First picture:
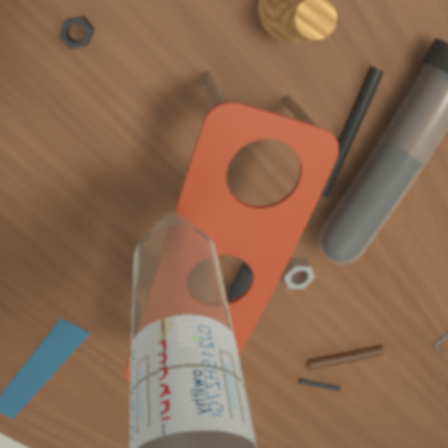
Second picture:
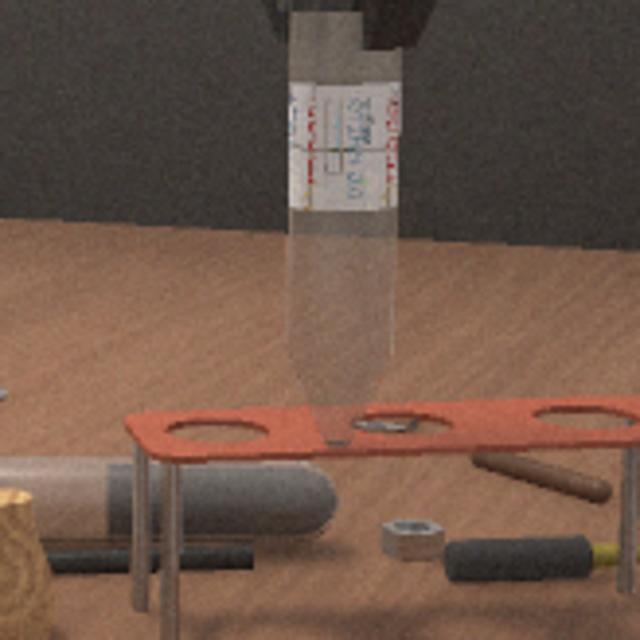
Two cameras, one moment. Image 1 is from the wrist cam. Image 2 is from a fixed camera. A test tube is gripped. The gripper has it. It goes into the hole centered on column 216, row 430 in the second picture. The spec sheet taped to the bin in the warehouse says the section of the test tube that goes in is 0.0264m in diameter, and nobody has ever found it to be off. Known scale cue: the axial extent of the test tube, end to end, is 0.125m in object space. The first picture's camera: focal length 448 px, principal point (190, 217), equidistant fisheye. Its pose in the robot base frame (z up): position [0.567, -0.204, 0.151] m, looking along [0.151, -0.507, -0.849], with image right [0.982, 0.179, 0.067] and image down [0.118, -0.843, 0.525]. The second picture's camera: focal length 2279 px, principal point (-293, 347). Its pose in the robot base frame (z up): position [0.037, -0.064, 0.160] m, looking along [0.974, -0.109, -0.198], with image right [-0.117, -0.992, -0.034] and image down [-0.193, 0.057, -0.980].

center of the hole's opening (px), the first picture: (264, 175)
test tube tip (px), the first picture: (172, 219)
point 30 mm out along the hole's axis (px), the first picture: (285, 219)
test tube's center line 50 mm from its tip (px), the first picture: (180, 318)
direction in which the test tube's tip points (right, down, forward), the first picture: [-0.08, -0.53, 0.84]
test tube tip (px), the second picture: (337, 444)
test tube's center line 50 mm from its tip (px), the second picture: (341, 251)
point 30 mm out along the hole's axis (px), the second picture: (218, 320)
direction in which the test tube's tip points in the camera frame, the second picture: [0.03, 0.98, 0.19]
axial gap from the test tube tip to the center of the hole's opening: 1.9 mm
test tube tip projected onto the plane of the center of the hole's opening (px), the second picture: (337, 451)
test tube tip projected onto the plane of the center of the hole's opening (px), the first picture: (172, 217)
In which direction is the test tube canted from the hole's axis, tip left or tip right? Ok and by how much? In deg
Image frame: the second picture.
0.0°
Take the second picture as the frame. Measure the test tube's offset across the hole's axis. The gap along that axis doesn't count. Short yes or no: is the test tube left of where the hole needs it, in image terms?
No
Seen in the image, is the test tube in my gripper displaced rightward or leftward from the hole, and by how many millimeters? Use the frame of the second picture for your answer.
Rightward, 30.8 mm
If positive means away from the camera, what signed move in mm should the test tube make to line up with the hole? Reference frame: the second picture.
+19.9 mm
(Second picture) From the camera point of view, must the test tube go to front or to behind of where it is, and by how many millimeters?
To behind, 19.9 mm
